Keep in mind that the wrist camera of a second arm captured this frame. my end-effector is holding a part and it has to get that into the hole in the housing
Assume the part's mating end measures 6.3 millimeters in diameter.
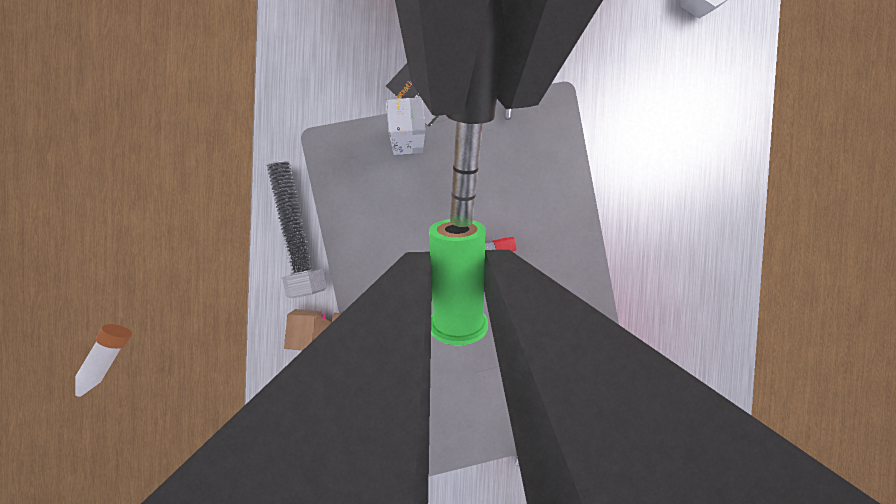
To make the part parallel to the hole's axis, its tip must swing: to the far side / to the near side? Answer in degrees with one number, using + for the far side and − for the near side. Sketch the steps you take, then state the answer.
If it were straight, the part would be seen about 68° from end-on
It's seen about 57° from end-on
Its rear end leans 68 - 57 = 11° to the near side, so its tip points to the far side
Answer: -11
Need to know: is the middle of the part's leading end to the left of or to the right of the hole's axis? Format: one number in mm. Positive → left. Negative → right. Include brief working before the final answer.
Tip at (461, 223), hole at (457, 229)
Gap along the axis ≈ 1.5 mm
Pushed straight in, it lands at (461, 228)
Its miss has a component of 4.0 px right
Scale that way ≈ 3.57 px/mm
Offset = 4.0 / 3.57 = 1.1 mm
Answer: -1.1
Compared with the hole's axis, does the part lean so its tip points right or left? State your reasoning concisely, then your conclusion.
Tip at (461, 223)
30 mm back along its center line: (470, 115)
If it were straight, that would be at (460, 109)
The difference has a component of 9.5 px right
At about 4.2 px/mm, that's 9.5 / 4.2 = 2.3 mm
Its rear end leans asin(2.3 / 30) = 4° that way, so its tip points left
Answer: Left
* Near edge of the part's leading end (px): (461, 227)
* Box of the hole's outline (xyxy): [444, 224, 469, 234]
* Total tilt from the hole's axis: 12°
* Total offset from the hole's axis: 1.2 mm
